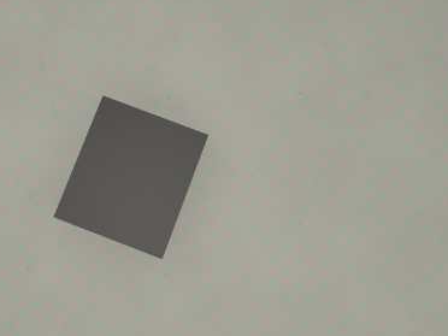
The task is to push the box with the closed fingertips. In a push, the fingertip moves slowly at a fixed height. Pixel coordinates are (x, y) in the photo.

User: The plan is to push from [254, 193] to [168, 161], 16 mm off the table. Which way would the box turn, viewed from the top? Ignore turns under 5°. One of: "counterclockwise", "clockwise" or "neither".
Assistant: counterclockwise

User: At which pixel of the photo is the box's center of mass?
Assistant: [132, 177]

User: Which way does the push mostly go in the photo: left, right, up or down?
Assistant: left
